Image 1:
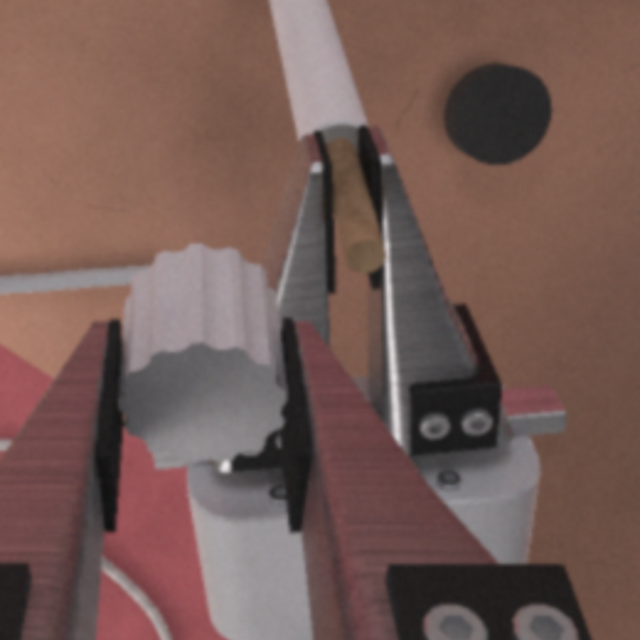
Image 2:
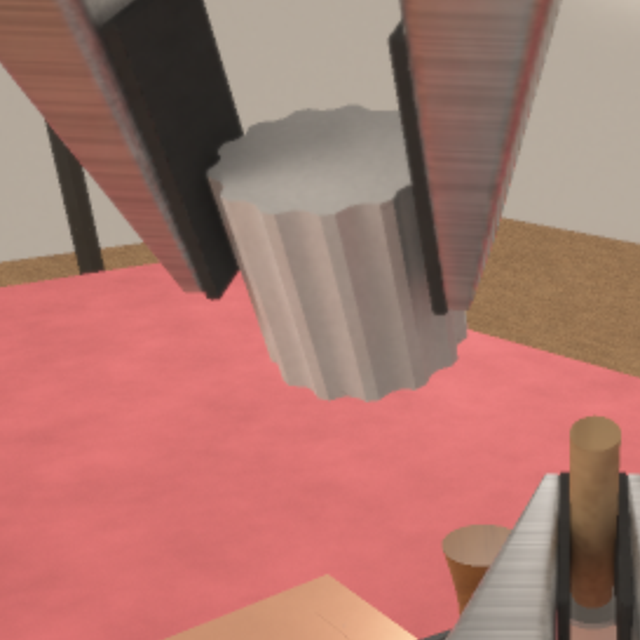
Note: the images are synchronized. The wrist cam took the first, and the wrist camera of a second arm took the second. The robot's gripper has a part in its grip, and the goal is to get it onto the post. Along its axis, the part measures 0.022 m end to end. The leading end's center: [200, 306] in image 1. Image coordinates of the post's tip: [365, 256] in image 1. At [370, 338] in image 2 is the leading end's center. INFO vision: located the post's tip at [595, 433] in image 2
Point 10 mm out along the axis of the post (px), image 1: [376, 295]
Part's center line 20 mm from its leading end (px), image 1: [202, 398]
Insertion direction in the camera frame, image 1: [0.00, -0.68, 0.74]
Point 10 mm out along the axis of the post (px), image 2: [596, 369]
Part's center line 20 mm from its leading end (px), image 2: [331, 173]
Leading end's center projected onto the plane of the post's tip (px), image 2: [387, 416]
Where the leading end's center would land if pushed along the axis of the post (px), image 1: [199, 259]
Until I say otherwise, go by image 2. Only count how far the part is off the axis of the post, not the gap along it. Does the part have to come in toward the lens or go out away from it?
in
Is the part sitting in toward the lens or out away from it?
out
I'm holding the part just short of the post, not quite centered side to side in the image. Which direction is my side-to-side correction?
Rightward.
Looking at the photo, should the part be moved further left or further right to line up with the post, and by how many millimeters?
Further right, 26.1 mm
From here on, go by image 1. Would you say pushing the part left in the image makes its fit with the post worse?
Yes
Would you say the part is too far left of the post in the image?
Yes
